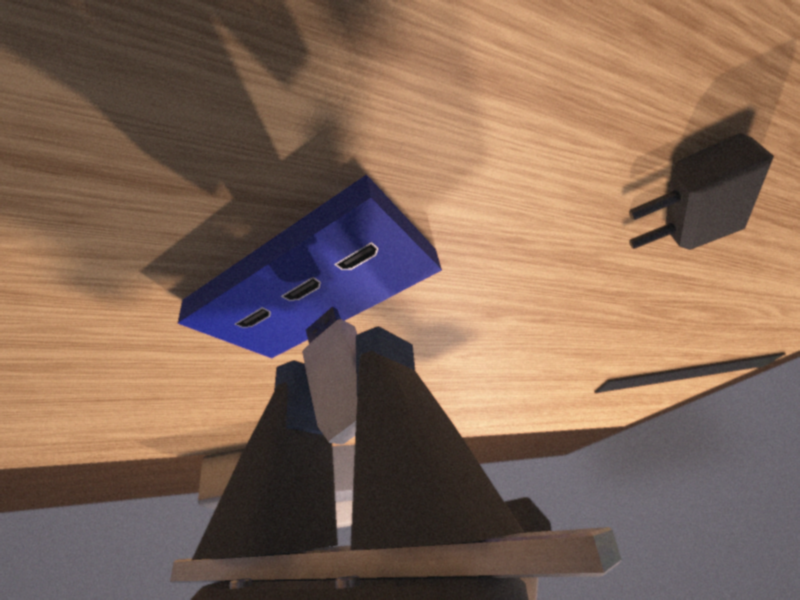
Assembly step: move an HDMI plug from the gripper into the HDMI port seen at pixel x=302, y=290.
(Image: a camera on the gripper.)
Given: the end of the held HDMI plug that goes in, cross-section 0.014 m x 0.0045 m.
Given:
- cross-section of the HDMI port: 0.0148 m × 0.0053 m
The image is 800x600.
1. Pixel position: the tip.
(323, 319)
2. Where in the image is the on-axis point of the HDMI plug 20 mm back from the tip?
(335, 363)
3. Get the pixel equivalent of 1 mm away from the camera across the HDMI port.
1.7
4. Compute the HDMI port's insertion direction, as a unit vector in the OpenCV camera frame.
[-0.16, -0.81, 0.56]
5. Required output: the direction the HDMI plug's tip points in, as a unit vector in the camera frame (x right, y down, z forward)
[-0.33, -0.69, 0.65]
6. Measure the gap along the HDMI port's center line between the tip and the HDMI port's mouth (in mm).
8.6
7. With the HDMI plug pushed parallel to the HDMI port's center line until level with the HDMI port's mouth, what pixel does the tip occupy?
(321, 300)
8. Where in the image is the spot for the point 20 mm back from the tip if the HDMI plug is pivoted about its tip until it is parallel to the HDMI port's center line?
(326, 370)
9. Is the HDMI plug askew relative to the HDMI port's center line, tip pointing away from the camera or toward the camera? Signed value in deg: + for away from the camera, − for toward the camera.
+10
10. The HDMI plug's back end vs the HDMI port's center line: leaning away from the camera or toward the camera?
toward
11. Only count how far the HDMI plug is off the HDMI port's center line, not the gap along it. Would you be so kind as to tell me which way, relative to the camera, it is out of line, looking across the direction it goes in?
Away from the camera
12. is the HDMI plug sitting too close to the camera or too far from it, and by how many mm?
too far from the camera, 6.7 mm
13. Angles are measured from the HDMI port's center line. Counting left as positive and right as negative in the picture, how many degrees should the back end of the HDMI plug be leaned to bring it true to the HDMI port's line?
9°
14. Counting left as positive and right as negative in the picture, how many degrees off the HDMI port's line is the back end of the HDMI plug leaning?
-9°
